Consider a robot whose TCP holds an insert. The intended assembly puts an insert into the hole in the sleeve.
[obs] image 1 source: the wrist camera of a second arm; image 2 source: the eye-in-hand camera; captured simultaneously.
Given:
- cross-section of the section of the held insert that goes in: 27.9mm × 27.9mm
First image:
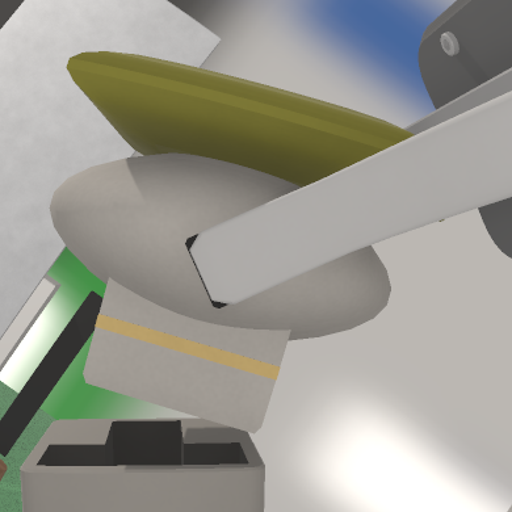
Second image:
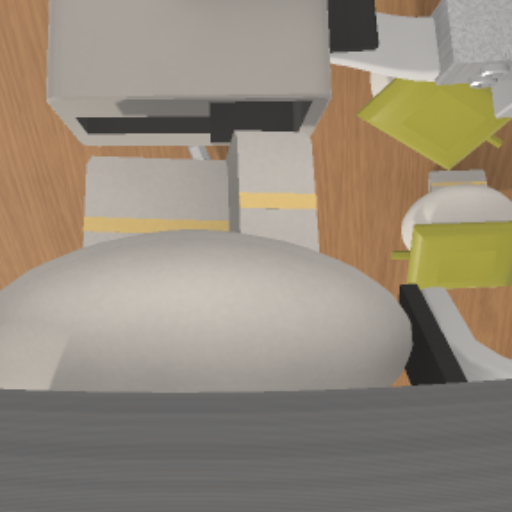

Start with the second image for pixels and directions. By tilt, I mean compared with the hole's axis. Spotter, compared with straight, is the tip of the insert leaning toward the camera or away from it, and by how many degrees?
Away from the camera, 16°

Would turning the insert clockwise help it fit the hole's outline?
No.

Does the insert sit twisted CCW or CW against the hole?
It sits twisted 7° CW.

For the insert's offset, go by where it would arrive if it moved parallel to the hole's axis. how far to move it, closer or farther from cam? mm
farther, 5.7 mm

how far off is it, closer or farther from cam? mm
closer, 5.7 mm
